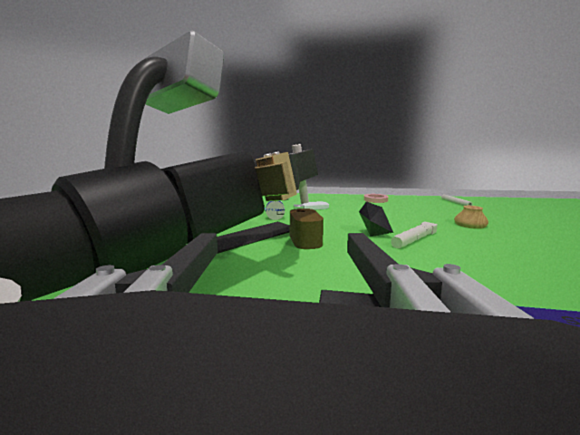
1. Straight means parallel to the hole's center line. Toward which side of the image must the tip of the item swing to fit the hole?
Left

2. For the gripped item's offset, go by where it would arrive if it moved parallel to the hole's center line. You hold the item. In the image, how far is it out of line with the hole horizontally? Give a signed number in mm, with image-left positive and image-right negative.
-3.8 mm
